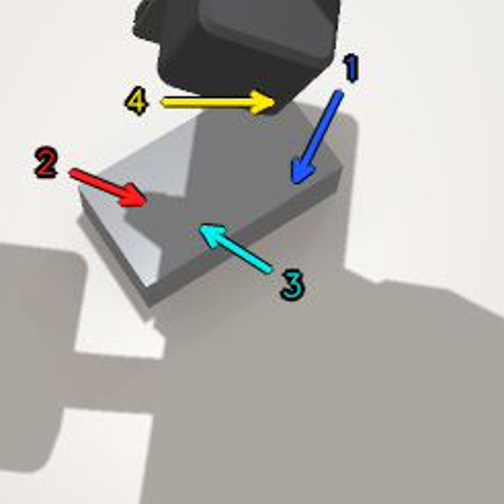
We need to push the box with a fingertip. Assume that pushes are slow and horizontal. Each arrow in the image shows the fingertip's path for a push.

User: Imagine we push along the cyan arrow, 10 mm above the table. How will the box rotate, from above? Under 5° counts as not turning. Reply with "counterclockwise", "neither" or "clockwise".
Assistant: clockwise

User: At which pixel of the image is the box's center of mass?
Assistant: (210, 188)

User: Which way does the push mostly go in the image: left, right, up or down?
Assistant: left
